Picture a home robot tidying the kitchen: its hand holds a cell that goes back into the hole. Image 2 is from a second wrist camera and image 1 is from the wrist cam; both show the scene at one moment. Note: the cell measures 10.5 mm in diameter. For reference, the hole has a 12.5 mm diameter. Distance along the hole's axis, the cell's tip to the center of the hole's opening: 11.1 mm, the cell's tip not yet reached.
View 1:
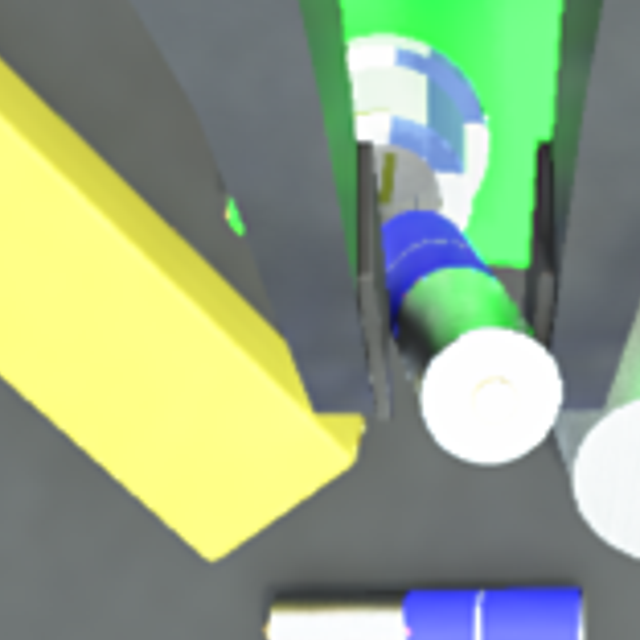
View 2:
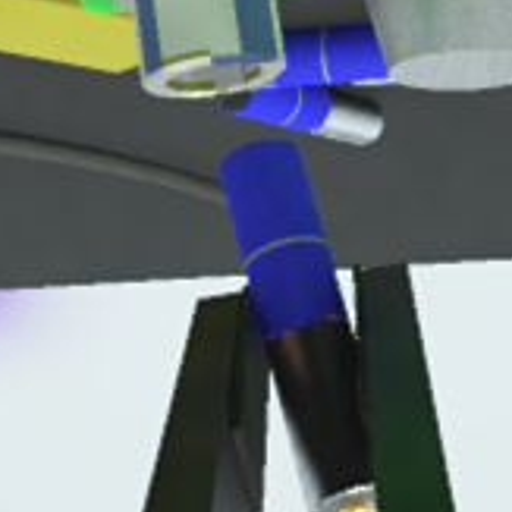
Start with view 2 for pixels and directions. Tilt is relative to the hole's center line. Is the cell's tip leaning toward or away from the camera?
It's leaning away from the camera.
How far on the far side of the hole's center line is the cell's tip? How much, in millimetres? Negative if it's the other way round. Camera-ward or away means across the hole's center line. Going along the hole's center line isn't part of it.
+0.5
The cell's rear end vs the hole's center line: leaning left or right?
Right
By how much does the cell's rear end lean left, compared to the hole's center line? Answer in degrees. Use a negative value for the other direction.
-6
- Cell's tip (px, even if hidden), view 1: (419, 262)
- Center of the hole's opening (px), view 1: (381, 200)
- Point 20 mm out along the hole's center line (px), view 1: (376, 301)
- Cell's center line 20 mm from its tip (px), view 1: (448, 315)
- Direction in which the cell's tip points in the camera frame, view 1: [-0.15, -0.41, 0.90]
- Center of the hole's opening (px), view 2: (214, 78)
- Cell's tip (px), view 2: (259, 159)
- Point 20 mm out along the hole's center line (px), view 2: (237, 233)
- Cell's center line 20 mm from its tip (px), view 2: (299, 304)
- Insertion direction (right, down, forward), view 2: [-0.16, -0.96, 0.24]
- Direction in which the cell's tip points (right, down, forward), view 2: [-0.26, -0.83, 0.50]
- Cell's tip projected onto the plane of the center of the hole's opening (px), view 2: (246, 74)
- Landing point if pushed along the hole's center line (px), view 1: (420, 208)
